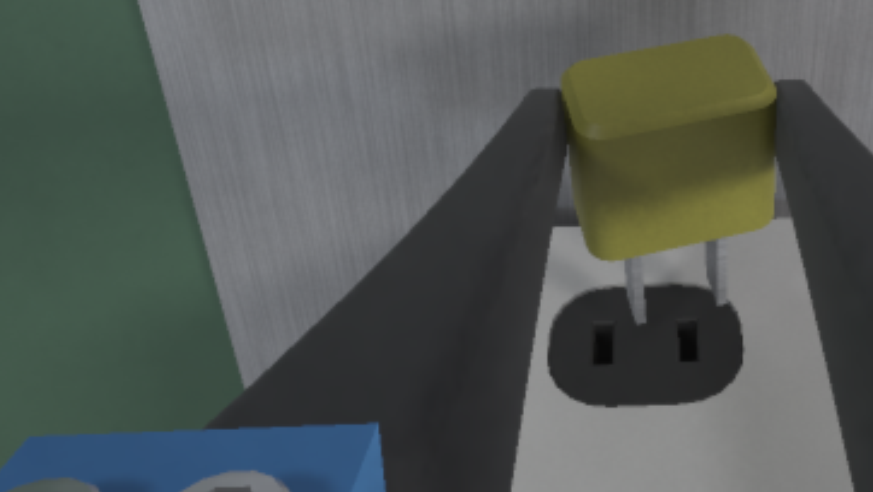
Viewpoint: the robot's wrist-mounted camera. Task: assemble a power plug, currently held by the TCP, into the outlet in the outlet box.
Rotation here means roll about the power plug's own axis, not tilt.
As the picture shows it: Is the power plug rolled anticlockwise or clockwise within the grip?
anticlockwise
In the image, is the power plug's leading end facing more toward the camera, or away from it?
away
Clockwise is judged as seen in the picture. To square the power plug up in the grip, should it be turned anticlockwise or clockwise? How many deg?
14° clockwise
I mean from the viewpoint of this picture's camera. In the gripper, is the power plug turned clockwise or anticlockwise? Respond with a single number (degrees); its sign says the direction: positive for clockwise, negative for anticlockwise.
-14
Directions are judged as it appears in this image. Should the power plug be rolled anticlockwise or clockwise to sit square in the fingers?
clockwise
